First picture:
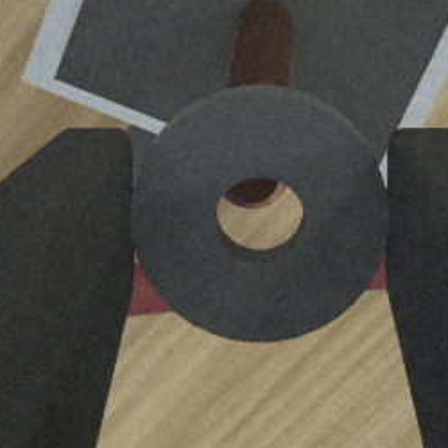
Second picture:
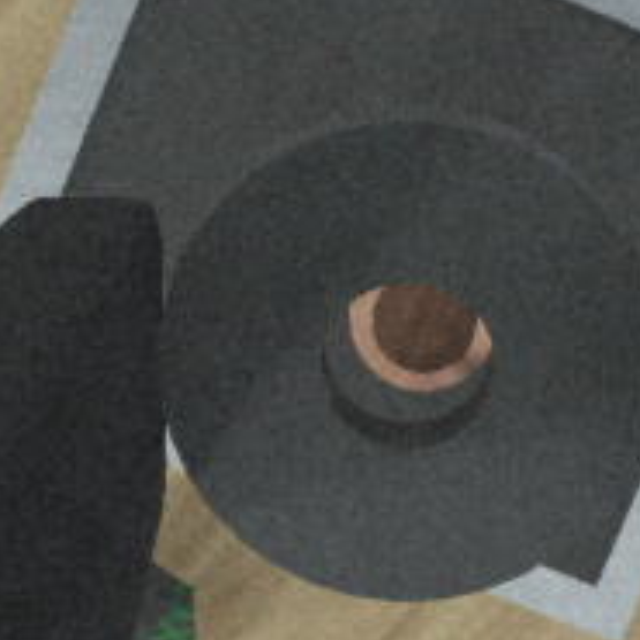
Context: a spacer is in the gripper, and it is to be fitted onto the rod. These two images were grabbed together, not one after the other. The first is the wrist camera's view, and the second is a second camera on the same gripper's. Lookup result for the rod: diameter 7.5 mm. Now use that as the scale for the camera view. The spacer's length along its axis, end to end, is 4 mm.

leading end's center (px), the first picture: [259, 207]
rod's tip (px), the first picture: [251, 178]
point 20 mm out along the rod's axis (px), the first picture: [243, 270]
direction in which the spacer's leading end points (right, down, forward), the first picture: [0.00, -0.25, 0.97]
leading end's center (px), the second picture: [408, 342]
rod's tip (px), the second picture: [424, 321]
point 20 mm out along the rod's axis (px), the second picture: [440, 384]
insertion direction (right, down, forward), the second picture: [-0.03, -0.12, 0.99]
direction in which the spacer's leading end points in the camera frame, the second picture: [0.00, -0.25, 0.97]
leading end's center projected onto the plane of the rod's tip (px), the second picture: [404, 321]
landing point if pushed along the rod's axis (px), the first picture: [261, 178]

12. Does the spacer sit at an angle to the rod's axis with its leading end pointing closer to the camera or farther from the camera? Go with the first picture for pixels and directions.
farther

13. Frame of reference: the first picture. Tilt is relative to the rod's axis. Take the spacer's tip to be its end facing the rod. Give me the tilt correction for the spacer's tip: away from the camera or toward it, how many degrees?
Toward the camera, 7.8°

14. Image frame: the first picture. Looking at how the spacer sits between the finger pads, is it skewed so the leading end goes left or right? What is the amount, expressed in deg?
0.0°

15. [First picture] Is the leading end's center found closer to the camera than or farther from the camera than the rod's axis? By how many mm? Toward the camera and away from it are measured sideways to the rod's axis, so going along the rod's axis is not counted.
closer, 0.1 mm

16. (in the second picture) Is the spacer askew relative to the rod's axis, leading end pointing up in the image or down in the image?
up

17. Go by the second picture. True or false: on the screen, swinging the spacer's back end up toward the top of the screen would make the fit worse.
False
